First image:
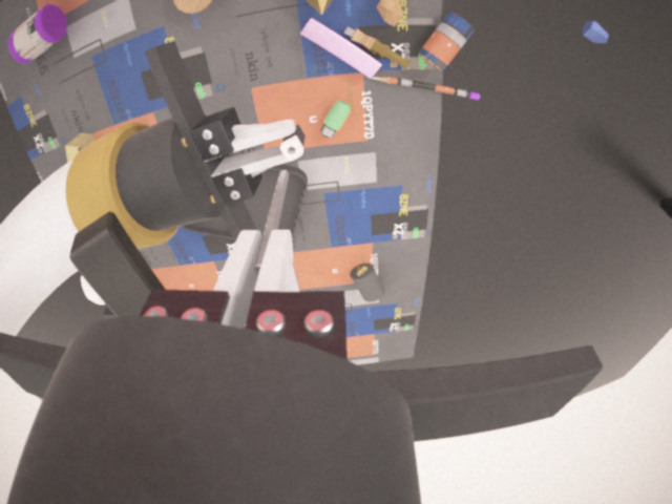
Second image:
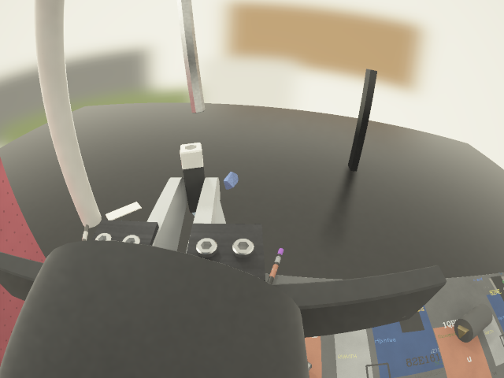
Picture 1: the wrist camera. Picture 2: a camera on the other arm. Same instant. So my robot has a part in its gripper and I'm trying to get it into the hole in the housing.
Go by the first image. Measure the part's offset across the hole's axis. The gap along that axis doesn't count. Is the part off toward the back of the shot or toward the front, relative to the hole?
Toward the back

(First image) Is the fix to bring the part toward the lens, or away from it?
Toward the lens, 5.5 mm.

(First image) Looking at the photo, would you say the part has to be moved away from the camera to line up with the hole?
No

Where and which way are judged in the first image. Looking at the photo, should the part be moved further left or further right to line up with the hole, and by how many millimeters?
Further right, 0.8 mm

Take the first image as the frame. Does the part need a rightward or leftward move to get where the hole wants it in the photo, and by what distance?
Rightward, 0.8 mm

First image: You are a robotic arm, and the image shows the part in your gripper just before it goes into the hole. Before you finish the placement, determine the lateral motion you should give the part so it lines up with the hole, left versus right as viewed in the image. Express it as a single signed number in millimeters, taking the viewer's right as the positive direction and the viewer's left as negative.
+0.8 mm

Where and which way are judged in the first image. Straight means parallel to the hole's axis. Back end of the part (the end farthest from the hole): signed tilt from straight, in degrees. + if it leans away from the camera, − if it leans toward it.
-5°

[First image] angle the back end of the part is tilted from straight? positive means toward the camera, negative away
+5°
